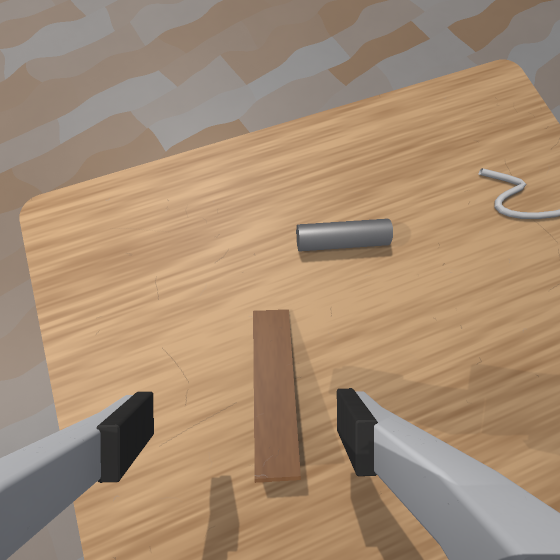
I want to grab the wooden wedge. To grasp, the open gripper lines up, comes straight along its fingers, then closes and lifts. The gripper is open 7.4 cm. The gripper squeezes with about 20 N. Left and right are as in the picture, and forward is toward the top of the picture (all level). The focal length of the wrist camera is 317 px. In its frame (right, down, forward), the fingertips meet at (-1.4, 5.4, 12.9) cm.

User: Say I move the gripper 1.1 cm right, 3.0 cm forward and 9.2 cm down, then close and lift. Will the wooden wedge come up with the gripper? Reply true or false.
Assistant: true

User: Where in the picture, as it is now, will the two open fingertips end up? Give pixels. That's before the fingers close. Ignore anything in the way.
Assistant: (219, 346) and (323, 345)

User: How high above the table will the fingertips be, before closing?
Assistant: 0.8 cm
